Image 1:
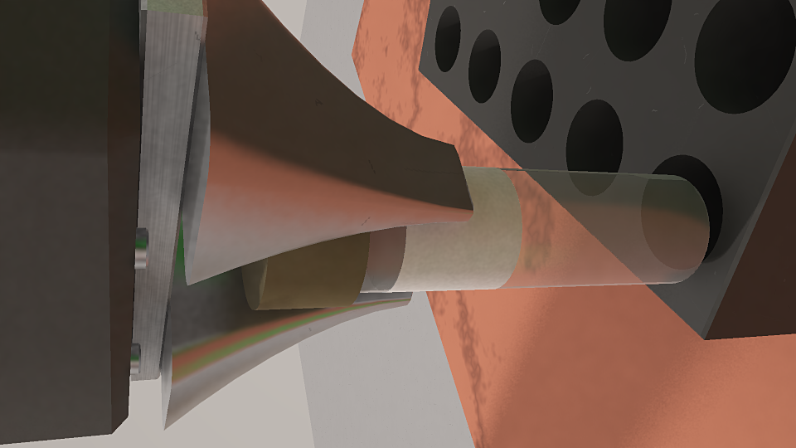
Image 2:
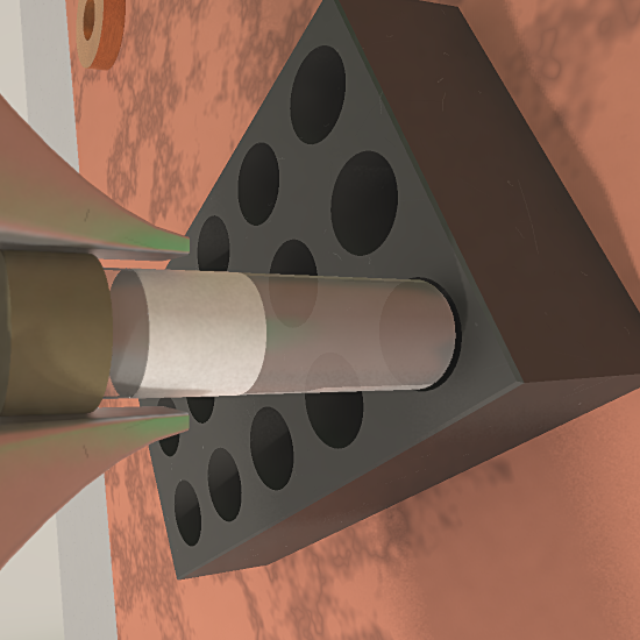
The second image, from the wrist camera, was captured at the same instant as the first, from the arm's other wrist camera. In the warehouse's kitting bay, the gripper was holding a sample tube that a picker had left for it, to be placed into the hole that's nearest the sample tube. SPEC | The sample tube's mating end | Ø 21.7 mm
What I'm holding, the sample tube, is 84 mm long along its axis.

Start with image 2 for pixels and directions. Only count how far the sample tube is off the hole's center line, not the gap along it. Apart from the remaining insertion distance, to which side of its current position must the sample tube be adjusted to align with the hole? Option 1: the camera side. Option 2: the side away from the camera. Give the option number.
2

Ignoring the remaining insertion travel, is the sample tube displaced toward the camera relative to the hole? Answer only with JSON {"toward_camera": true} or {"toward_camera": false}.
{"toward_camera": true}

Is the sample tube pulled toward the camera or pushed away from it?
pulled

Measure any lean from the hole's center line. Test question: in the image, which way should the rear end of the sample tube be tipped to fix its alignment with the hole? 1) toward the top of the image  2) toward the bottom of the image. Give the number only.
2

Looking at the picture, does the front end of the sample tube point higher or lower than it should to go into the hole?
lower

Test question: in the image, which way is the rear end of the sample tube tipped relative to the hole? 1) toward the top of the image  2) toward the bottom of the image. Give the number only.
1
